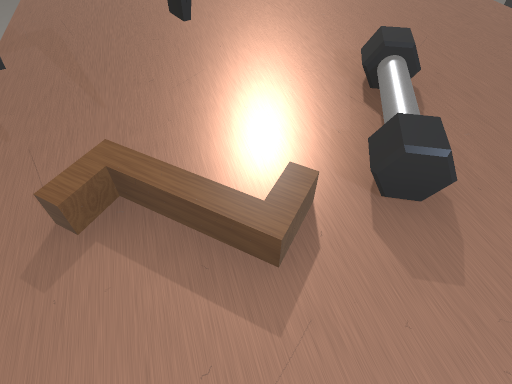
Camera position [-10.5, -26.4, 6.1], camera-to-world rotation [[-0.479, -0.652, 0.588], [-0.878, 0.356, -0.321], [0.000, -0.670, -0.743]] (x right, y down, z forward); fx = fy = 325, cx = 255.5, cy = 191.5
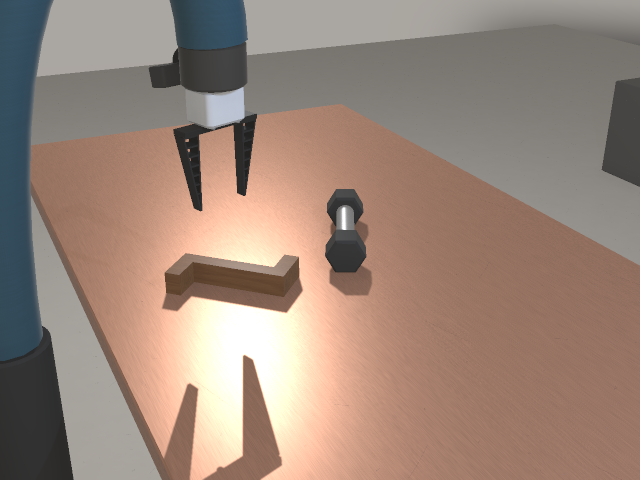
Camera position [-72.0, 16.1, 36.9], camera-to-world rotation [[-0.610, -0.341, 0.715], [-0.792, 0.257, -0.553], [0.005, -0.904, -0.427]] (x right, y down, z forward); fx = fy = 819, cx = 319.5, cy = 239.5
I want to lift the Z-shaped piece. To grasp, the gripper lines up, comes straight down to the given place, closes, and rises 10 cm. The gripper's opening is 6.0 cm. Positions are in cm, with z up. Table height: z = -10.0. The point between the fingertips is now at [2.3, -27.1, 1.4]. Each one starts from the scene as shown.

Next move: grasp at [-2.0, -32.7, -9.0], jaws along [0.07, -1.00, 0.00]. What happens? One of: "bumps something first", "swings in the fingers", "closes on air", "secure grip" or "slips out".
slips out

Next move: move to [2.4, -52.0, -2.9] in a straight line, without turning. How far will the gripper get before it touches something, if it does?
All the way

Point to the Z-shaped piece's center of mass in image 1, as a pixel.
[184, 197]

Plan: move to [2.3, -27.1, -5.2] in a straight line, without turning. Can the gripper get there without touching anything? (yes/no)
yes

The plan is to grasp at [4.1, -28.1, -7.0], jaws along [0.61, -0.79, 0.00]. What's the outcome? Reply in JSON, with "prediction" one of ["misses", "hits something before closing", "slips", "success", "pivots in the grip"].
{"prediction": "misses"}

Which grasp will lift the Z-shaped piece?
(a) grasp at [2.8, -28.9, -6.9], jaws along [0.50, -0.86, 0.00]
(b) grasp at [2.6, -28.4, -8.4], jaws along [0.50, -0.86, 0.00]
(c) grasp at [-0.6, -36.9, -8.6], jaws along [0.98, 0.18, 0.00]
(b)

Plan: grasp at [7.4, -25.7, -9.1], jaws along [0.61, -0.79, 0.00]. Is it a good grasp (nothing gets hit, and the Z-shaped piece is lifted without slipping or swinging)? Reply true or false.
false

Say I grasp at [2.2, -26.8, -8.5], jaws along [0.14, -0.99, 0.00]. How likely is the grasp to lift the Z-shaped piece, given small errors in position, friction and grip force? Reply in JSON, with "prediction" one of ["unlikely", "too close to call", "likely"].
{"prediction": "unlikely"}
